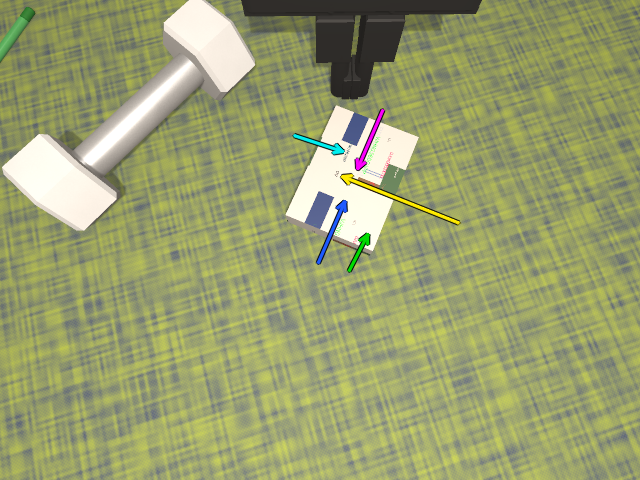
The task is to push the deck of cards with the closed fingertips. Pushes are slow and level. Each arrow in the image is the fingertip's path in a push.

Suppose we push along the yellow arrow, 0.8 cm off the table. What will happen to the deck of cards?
It slides along with almost no turn.
